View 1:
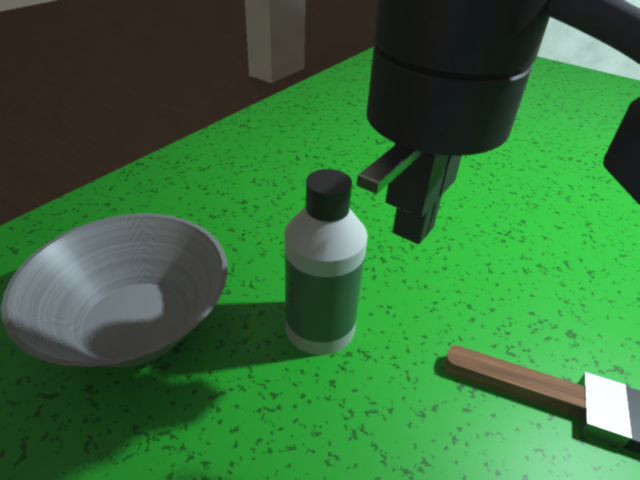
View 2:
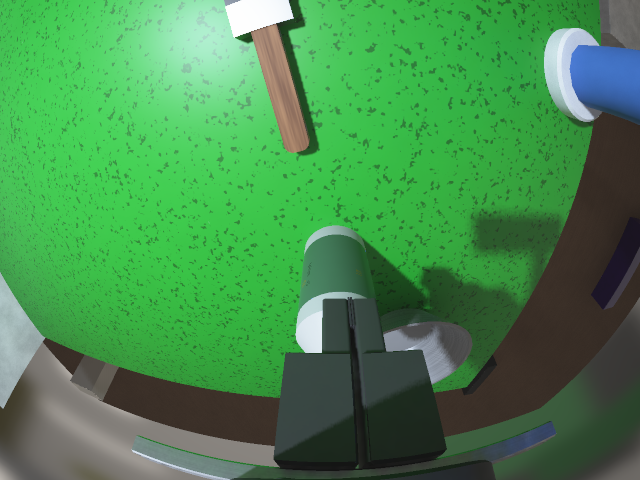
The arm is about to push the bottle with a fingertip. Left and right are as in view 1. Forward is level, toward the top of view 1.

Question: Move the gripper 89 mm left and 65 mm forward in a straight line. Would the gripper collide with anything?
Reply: Yes
